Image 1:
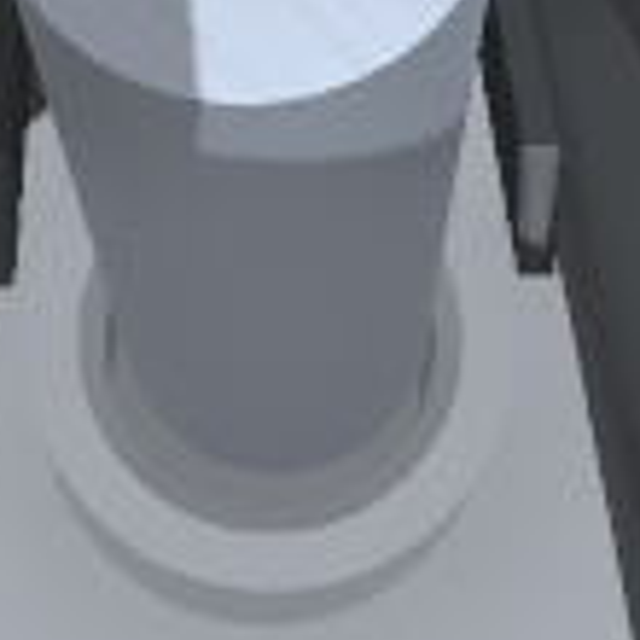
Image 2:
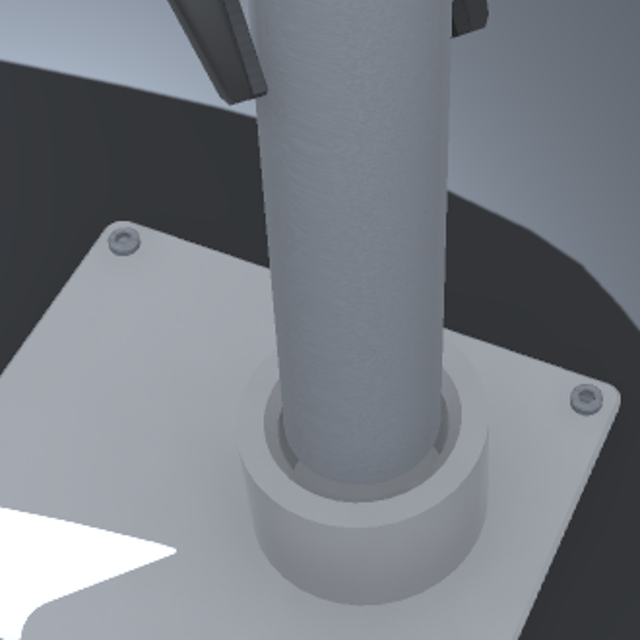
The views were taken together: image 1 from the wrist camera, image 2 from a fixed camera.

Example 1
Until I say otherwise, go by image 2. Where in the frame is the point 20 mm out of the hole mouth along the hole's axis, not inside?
(356, 342)
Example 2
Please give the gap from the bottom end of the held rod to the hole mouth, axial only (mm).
1.5
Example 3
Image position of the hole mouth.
(363, 416)
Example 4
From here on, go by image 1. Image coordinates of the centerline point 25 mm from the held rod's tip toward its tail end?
(271, 246)
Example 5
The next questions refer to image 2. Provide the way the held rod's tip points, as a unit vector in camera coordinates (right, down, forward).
[-0.08, 0.66, 0.75]
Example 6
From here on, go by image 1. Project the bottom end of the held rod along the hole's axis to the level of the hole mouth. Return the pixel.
(275, 321)
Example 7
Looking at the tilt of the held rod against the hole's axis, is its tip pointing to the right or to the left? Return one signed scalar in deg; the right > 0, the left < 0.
2
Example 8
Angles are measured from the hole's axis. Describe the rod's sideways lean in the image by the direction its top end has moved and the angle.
Left, 2°
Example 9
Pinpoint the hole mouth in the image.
(270, 335)
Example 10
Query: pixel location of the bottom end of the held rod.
(275, 317)
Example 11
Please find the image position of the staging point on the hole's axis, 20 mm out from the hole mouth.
(274, 280)
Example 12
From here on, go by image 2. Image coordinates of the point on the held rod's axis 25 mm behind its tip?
(359, 320)
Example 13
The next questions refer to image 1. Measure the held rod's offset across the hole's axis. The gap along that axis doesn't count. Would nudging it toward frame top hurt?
Yes
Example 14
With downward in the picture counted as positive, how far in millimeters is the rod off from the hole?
-1.1 mm
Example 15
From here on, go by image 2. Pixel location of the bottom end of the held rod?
(362, 417)
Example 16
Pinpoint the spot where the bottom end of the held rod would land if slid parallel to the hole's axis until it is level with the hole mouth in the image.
(363, 422)
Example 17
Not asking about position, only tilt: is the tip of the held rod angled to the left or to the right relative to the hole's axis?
left
